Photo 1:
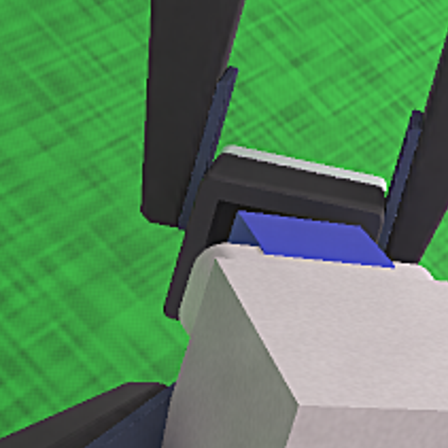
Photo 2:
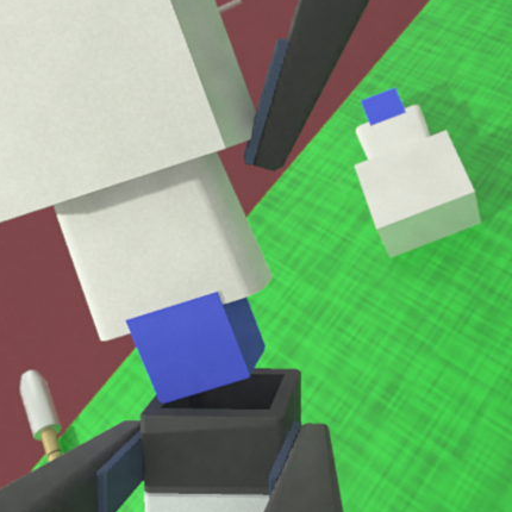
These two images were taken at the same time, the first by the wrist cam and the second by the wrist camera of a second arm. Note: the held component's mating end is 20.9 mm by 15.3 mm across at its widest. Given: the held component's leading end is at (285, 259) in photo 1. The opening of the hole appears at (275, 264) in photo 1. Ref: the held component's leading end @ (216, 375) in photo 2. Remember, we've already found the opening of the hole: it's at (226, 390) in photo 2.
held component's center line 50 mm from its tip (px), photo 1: (376, 389)
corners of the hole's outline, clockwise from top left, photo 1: (218, 199), (359, 228), (331, 327), (188, 301)
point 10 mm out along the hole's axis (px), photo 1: (269, 283)
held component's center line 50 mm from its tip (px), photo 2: (132, 167)
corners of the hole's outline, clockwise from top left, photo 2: (187, 372), (284, 374), (269, 409), (160, 408)
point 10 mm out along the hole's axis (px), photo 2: (224, 349)
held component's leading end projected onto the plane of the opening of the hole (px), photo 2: (216, 395)
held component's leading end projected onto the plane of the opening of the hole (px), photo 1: (288, 251)
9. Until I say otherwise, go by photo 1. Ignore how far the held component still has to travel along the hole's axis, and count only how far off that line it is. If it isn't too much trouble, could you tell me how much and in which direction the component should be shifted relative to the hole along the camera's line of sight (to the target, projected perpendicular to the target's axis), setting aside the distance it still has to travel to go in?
2.8 mm away from the camera
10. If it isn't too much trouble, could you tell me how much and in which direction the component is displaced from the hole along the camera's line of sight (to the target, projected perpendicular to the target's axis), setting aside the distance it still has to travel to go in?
2.8 mm toward the camera
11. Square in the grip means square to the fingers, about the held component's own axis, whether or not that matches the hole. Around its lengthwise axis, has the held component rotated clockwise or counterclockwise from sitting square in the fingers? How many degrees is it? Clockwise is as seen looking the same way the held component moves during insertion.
clockwise, 19.0°
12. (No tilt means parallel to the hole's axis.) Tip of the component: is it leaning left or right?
Left.
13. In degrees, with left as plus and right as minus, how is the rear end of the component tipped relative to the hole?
-19.1°
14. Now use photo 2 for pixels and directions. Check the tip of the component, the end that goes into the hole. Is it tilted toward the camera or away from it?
Toward the camera
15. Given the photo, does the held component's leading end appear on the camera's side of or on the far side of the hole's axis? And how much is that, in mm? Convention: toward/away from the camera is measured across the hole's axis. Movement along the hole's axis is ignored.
camera's side, 2.2 mm
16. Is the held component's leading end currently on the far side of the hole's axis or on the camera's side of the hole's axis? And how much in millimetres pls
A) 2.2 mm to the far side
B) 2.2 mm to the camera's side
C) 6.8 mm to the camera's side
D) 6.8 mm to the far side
B
